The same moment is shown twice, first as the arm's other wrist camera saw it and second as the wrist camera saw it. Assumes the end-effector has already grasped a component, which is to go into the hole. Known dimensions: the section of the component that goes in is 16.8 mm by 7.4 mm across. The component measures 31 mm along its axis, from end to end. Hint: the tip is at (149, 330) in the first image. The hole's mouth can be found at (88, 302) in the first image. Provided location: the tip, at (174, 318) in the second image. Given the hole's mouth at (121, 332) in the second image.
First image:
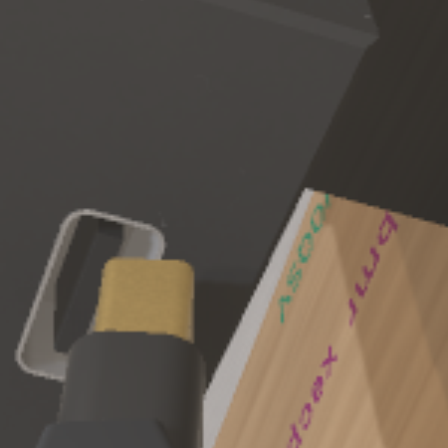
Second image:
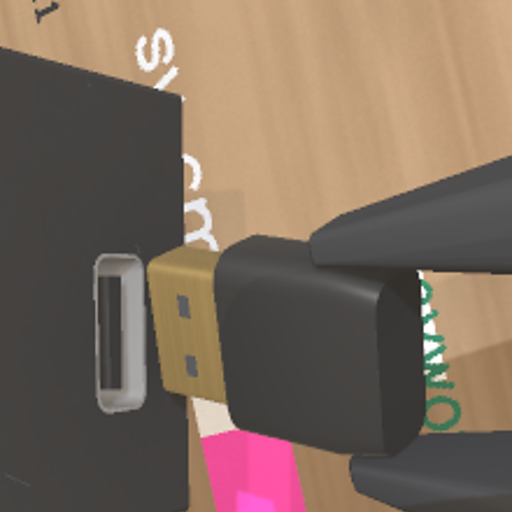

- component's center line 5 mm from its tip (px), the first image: (144, 372)
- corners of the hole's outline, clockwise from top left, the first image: (72, 209), (165, 233), (101, 385), (16, 366)
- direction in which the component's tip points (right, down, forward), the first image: [0.12, -0.78, 0.61]
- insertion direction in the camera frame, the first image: [0.00, -0.71, 0.71]
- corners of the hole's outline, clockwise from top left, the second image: (96, 256), (141, 258), (144, 404), (99, 410)
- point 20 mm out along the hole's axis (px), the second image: (267, 333)
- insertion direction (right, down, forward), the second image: [-0.90, -0.01, 0.44]
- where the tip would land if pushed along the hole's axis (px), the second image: (147, 318)
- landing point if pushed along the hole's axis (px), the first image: (147, 302)
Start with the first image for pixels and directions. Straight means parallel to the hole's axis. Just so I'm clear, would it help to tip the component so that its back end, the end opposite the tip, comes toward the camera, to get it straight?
Yes
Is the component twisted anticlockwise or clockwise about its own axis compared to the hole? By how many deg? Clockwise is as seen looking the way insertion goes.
20 deg anticlockwise
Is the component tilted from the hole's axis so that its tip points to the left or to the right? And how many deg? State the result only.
7 deg right
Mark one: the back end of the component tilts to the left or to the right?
left
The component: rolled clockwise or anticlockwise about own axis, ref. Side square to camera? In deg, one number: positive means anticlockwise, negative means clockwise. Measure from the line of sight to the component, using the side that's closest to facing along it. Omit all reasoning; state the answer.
5
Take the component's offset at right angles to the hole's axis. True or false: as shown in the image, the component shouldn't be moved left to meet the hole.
False
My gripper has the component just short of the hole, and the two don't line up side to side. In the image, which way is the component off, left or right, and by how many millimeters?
Right, 5.2 mm
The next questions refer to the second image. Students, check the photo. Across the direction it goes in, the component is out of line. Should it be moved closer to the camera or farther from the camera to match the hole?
Closer
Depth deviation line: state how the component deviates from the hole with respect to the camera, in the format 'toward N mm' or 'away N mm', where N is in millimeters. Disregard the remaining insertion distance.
away 5.0 mm
